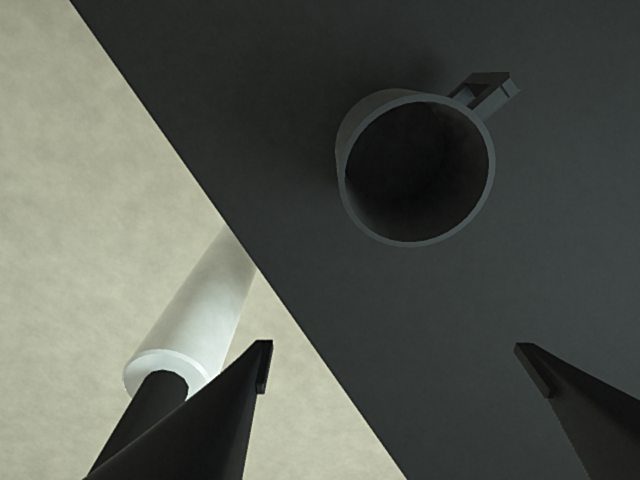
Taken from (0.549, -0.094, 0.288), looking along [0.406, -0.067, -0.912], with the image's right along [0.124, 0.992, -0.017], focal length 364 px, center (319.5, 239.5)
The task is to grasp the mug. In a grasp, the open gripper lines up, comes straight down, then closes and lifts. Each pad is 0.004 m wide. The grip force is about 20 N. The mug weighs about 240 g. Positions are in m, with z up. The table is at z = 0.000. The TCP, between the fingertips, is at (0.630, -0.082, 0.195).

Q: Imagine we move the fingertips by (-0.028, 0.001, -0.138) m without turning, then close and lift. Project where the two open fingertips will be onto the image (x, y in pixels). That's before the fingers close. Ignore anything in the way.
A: (295, 163) and (417, 163)

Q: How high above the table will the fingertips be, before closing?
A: 0.057 m

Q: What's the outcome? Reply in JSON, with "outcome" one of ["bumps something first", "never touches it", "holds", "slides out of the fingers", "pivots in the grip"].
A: {"outcome": "holds"}

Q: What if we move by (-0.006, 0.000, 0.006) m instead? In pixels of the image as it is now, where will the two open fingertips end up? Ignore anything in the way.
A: (267, 340) and (524, 343)

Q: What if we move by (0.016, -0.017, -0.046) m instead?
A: (257, 307) and (425, 309)

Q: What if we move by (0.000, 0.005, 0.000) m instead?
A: (289, 342) and (531, 345)

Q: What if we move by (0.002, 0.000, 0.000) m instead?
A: (274, 349) and (513, 352)

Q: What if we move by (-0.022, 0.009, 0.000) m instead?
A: (290, 281) and (553, 283)

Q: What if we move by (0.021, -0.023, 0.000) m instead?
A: (218, 396) and (438, 399)

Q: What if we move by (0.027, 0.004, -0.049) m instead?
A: (305, 318) and (468, 320)
